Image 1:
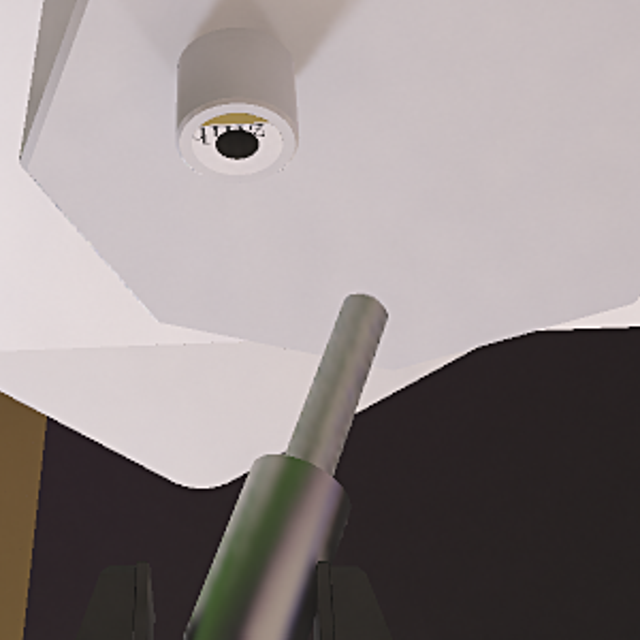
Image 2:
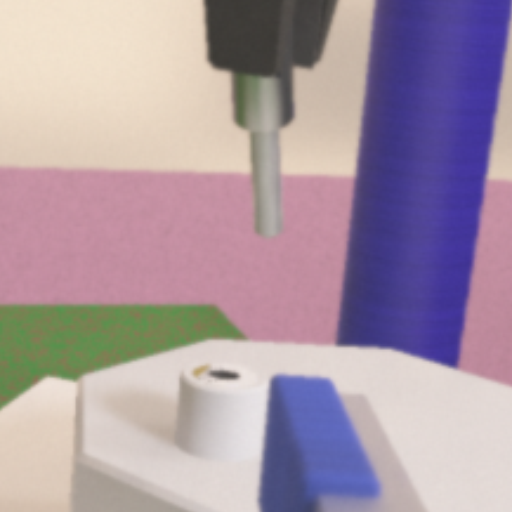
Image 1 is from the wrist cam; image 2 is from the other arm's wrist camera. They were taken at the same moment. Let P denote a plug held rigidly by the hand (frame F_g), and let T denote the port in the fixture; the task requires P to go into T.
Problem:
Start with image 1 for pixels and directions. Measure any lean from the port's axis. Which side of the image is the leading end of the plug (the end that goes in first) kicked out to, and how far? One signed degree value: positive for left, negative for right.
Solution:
-22°

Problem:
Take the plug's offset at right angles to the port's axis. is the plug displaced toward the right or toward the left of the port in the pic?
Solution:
toward the right

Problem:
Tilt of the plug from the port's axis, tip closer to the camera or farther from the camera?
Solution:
Farther

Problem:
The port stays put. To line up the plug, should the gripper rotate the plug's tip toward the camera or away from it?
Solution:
Rotate the tip 2° toward the camera.

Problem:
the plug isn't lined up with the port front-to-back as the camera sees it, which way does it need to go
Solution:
forward, toward the camera

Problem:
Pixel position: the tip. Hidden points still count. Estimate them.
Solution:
(367,304)

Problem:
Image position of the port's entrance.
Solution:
(237,144)

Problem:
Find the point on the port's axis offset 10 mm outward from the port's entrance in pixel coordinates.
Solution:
(238,226)

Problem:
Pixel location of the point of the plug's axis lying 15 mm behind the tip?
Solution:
(312,454)

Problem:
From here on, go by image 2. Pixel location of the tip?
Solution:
(268,232)

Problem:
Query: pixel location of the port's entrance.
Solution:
(224,375)

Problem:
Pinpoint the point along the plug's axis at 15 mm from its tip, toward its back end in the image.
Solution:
(264,137)

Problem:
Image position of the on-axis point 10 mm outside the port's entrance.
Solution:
(231,304)

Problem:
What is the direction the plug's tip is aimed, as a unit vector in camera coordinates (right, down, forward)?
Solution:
[0.08, 0.79, 0.61]

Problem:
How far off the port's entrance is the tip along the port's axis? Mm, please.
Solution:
17.9 mm

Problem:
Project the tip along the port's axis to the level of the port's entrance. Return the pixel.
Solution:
(256,354)

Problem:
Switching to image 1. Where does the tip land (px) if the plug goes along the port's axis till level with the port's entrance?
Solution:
(350,148)
